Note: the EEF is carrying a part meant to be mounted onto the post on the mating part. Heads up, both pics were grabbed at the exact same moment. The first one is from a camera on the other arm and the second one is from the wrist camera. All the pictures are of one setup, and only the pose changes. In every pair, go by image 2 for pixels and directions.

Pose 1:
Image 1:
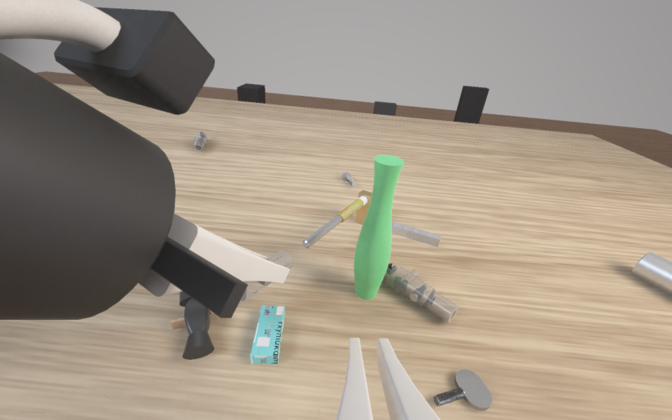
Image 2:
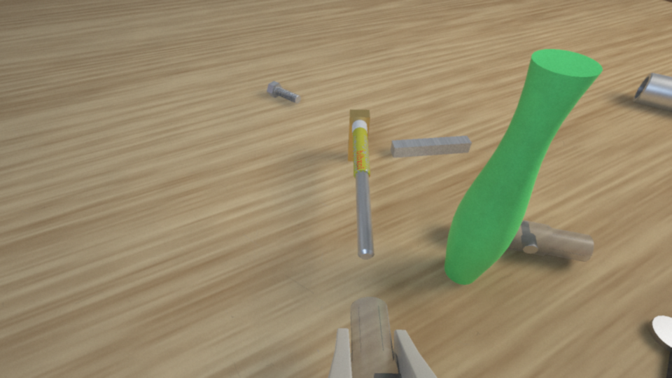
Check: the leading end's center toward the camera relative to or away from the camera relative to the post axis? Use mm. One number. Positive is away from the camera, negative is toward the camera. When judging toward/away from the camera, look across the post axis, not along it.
-0.1

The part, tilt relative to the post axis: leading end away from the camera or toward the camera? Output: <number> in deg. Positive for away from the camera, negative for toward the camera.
9

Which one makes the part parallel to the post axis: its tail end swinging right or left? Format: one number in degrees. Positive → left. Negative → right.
1
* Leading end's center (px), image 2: (368, 307)
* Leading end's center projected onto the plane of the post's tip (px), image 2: (366, 256)

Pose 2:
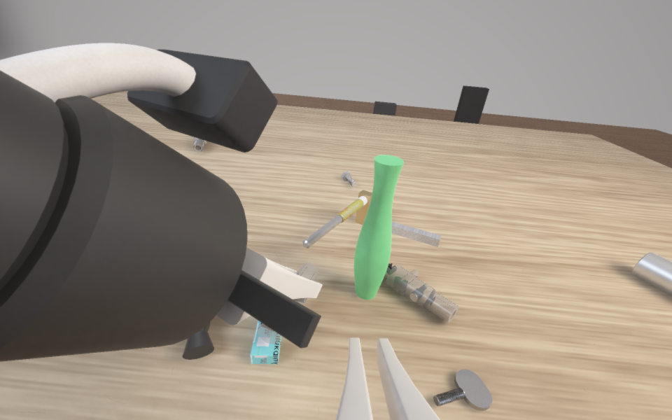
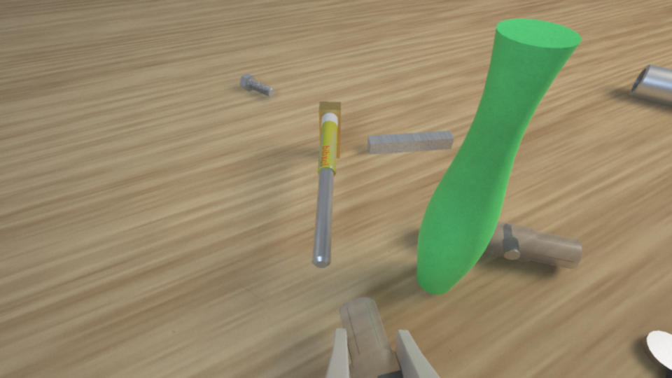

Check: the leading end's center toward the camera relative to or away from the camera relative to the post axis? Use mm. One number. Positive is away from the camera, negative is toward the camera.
11.7

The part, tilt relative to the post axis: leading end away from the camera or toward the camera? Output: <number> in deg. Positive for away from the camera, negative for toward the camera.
2

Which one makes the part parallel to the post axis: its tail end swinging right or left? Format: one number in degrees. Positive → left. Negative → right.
14
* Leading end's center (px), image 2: (357, 307)
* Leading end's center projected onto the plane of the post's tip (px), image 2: (356, 280)

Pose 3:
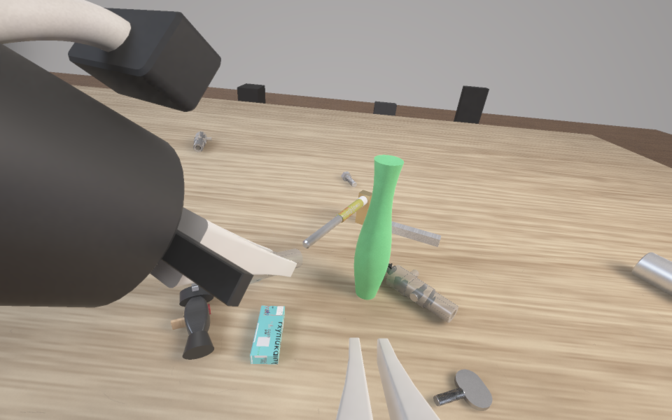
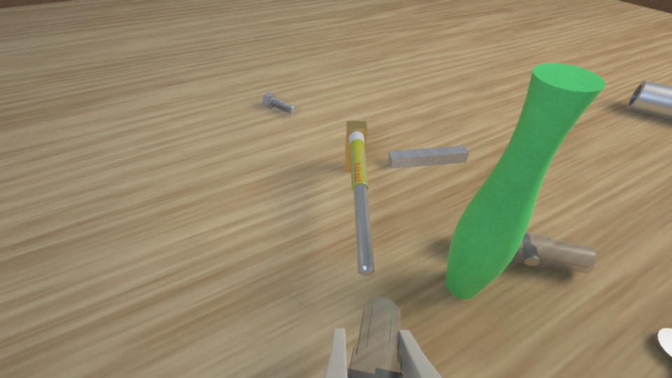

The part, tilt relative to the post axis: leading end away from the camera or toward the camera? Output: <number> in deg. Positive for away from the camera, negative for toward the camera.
17

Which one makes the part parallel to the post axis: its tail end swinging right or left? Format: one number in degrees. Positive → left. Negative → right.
-10
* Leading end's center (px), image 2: (381, 310)
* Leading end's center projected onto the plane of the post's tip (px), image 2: (378, 273)

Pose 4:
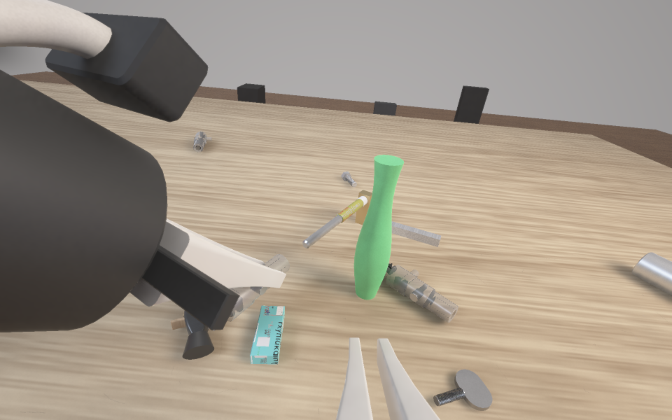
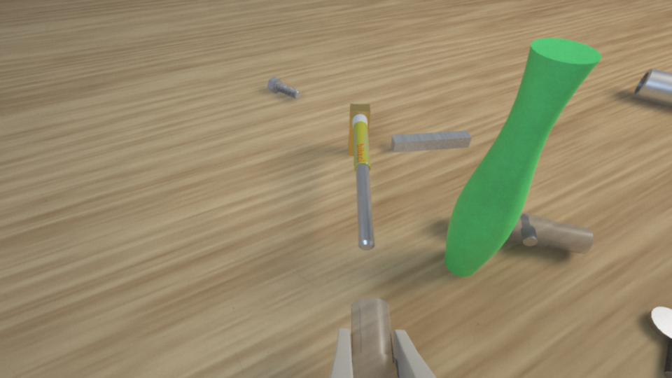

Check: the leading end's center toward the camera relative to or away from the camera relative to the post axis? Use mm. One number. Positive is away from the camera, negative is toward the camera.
0.0

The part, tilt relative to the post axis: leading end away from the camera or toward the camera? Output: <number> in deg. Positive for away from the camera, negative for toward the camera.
0

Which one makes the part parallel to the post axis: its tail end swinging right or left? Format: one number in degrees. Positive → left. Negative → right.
0
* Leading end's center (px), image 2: (369, 306)
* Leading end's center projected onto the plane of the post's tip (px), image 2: (366, 247)

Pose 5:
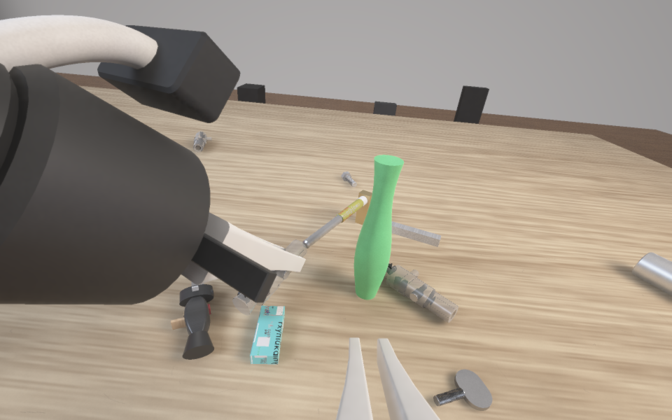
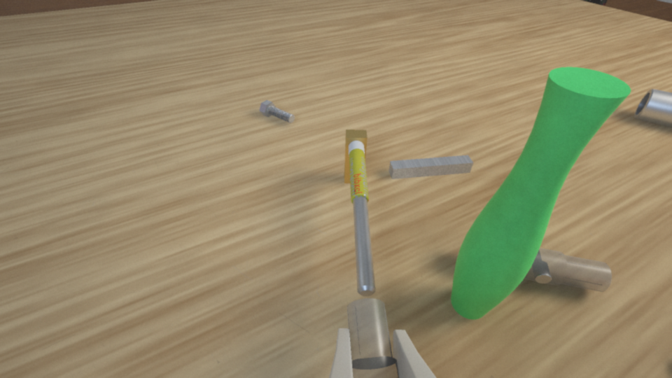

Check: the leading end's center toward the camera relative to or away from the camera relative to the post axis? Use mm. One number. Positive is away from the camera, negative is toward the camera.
-1.2

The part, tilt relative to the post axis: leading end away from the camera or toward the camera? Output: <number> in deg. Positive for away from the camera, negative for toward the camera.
-7

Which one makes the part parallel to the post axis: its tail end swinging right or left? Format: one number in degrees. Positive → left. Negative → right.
3
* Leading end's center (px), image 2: (365, 305)
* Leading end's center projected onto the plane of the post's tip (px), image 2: (364, 291)

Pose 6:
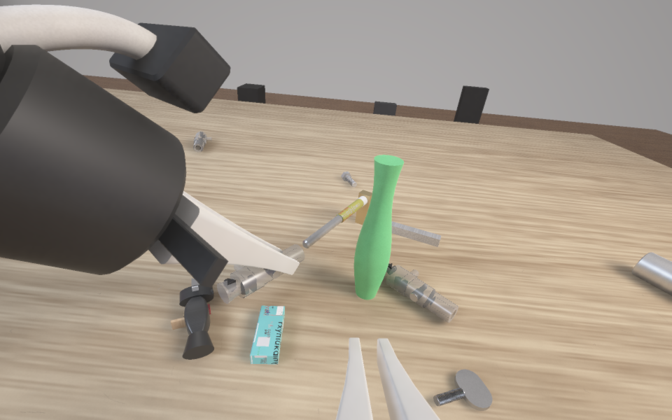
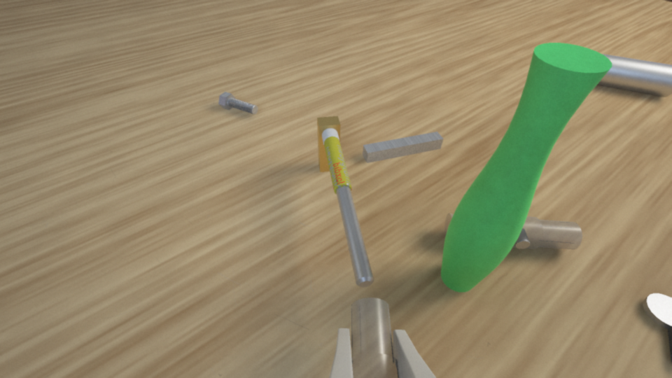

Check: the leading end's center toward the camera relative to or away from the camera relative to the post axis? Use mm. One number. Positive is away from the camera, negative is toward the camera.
2.5

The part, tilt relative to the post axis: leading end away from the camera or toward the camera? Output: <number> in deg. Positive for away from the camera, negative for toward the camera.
2

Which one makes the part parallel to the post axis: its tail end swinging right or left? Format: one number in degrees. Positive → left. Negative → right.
-10
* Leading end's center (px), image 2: (369, 306)
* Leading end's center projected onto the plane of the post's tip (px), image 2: (365, 287)
